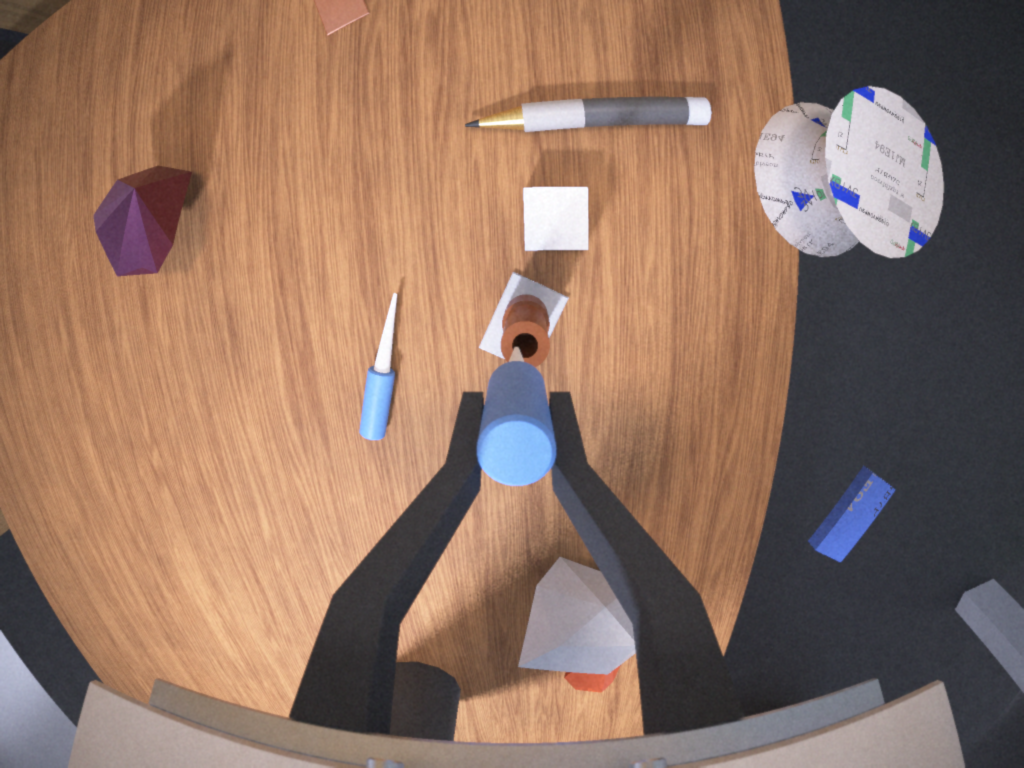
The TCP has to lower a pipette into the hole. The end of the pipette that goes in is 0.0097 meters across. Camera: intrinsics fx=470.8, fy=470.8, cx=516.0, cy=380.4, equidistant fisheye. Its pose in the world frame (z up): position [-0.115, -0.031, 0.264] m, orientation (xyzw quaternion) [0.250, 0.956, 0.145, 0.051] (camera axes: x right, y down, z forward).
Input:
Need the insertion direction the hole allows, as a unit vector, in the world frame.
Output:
[0.00, 0.00, -1.00]
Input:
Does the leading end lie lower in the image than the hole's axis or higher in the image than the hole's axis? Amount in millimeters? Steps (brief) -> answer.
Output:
Leading end at [516, 349], hole at [525, 345]
Gap along the axis ≈ 13.1 mm
Pushed straight in, it lands at [517, 341]
Its miss has a component of 3.7 px toward the top of the picture
Scale that way ≈ 2.37 px/mm
Offset = 3.7 / 2.37 = 1.6 mm
Answer: 1.6 mm higher
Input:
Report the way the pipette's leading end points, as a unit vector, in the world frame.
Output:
[0.02, -0.01, -1.00]
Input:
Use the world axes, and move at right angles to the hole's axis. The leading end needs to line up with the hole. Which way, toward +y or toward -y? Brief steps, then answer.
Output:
Move to the right ≈ 3.2 mm, along [-0.87, 0.49, 0.00]
Move toward the bottom of the picture ≈ 1.6 mm, along [0.49, 0.87, 0.00]
y: 3.2 × 0.49 + 1.6 × 0.87 = 3.0 mm
Answer: +y
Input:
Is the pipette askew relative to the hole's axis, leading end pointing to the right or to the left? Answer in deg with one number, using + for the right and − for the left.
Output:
-1
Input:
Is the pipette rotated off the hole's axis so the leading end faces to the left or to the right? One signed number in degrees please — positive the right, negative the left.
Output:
-1
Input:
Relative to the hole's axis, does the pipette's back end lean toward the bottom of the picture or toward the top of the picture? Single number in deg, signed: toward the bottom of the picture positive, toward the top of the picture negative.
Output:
0
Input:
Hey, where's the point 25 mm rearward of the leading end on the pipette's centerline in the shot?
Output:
[516, 367]
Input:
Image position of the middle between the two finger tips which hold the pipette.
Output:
[516, 406]
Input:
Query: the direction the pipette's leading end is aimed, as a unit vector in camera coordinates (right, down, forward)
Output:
[0.00, -0.30, 0.95]
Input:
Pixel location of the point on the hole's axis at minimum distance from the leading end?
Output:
[524, 353]
